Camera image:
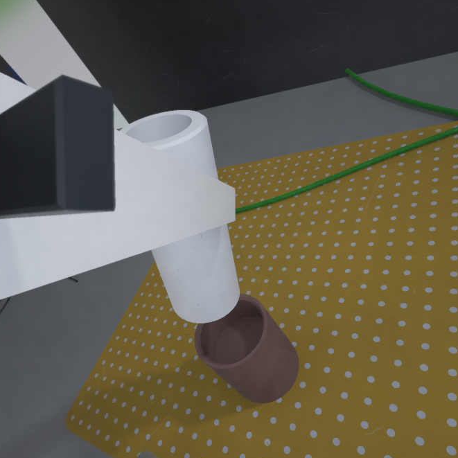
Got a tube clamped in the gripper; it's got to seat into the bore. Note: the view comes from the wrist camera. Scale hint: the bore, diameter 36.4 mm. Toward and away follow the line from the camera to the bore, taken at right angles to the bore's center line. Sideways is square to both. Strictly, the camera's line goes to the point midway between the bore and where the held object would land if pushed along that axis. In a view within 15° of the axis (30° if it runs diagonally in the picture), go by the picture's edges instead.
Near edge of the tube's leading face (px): (223, 316)
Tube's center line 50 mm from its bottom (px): (180, 208)

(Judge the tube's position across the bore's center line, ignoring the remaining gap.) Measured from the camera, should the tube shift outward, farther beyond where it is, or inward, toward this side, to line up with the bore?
Inward

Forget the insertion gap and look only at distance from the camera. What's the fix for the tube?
Move it toward the camera.

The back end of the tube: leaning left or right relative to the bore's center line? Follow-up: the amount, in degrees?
Right, 17.9°
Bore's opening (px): (229, 328)

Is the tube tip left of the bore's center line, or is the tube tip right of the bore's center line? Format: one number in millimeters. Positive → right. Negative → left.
2.5

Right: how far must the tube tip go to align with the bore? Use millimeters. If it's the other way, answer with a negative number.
-2.5
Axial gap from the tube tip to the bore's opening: 27.7 mm
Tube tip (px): (205, 294)
